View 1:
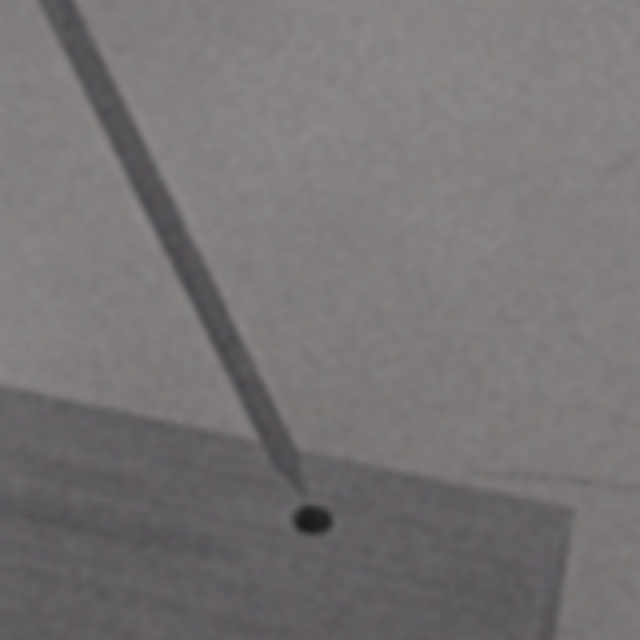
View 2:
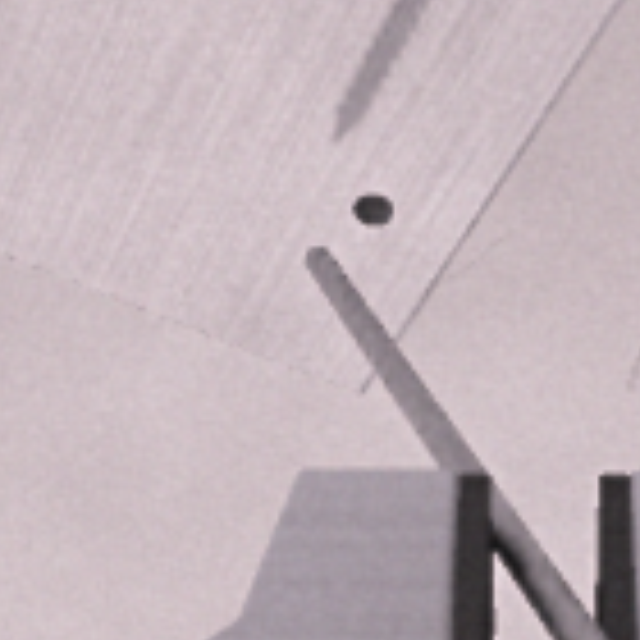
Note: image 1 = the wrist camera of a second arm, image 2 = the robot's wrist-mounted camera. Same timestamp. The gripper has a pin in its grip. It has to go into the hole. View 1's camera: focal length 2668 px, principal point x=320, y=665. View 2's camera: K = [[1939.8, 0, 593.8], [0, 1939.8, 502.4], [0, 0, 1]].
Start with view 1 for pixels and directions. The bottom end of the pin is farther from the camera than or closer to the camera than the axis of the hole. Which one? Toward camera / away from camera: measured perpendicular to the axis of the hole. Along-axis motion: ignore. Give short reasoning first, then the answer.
View 1: leading end at x=304, y=496, hole at x=312, y=520
View 2: leading end at x=310, y=248, hole at x=373, y=210
Let g be the gap along the axis, d the offset away from view 1's camera, and s the offset to the right in view 1
s ≈ -0.7 mm
In view 1 it looks 1.8 mm out along the axis: 0.69 g + 0.72 d = 1.8
In view 2 it looks -4.4 mm across the axis (right is positive): 0.99 d - 0.11 s = -4.4
Solving: g = 7.3 mm, d = -4.5 mm
Answer: closer

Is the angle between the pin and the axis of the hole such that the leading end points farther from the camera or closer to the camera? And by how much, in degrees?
closer, 13°

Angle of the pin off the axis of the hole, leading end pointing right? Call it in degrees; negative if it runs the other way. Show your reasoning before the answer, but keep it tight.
Leading end at x=304, y=496
30 mm back along its center line: x=134, y=156
If it were straight, that would be at x=314, y=179
The difference has a component of 184.9 px left
At about 14.8 px/mm, that's 184.9 / 14.8 = 12.5 mm
Its tail end leans asin(12.5 / 30) = 25° that way, so its leading end points right
Answer: 25
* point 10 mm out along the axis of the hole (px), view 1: x=316, y=427
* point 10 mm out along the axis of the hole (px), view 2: x=364, y=291
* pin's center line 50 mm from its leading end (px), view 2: x=490, y=509
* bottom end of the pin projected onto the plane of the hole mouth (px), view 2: x=318, y=191
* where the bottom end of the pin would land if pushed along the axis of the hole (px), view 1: x=302, y=561

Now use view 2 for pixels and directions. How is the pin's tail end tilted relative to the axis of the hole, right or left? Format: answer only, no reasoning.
right

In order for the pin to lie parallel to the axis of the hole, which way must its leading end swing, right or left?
right
